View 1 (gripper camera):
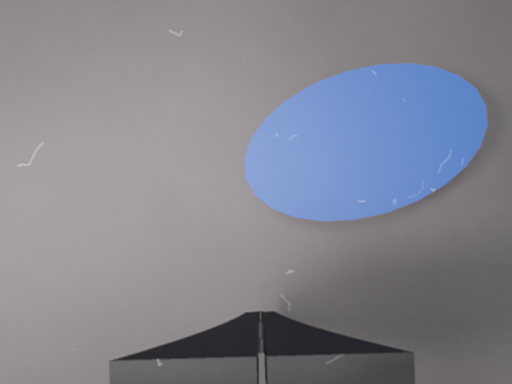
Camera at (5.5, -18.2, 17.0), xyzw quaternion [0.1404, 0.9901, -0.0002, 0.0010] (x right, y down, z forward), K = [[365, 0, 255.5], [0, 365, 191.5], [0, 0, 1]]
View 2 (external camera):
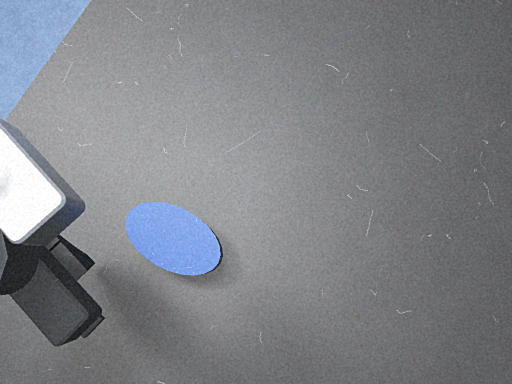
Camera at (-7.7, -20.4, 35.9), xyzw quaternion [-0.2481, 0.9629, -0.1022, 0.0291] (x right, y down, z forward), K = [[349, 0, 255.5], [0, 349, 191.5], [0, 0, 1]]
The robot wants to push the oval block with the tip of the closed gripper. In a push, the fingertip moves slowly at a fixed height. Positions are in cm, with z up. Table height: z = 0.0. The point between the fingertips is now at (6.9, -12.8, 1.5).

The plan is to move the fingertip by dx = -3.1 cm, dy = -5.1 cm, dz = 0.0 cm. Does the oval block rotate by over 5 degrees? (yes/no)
yes

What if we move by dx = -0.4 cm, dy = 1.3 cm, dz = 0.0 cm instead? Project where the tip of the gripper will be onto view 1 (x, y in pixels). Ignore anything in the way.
(279, 351)

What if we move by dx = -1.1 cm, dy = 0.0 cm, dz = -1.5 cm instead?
(284, 305)

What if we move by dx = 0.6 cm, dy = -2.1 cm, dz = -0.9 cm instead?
(235, 276)
